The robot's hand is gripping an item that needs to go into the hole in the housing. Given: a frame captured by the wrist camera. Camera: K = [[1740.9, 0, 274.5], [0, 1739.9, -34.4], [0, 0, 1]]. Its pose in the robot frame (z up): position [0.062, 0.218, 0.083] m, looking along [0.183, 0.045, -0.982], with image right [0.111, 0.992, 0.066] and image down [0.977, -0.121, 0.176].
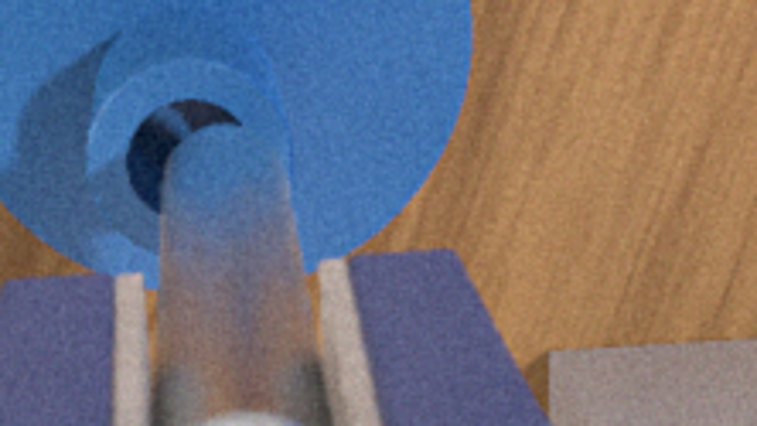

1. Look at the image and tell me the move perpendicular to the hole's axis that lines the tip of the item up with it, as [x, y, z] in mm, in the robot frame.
[-0.2, -3.6, 0.0]
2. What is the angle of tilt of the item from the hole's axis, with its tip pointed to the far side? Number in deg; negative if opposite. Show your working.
Tip at (224, 183)
50 mm back along its center line: (237, 368)
If it were straight, that would be at (247, 367)
The difference has a component of 0.4 px to the near side
At about 11.55 px/mm, that's 0.4 / 11.55 = 0.0 mm
Its back end leans asin(0.0 / 50) = 0° that way
=> 0
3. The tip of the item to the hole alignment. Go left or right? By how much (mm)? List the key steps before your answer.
Tip at (224, 183), hole at (190, 161)
Gap along the axis ≈ 9.6 mm
Pushed straight in, it lands at (221, 159)
Its miss has a component of 31.1 px right
Scale that way ≈ 8.7 px/mm
Offset = 31.1 / 8.7 = 3.6 mm
=> left, 3.6 mm
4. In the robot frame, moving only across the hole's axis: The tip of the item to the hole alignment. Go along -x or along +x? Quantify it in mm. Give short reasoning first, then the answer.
Move right ≈ -3.6 mm, along [0.03, 1.00, 0.00]
Move to the far side ≈ -0.1 mm, along [1.00, -0.03, 0.00]
x: -3.6 × 0.03 + -0.1 × 1.0 = -0.2 mm
=> -x, 0.2 mm
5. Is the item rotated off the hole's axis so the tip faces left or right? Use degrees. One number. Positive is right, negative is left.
1
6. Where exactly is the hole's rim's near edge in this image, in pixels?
(184, 99)
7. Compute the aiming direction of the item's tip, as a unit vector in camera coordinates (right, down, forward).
[-0.05, -0.18, 0.98]
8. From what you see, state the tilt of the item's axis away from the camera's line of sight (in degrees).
17 degrees
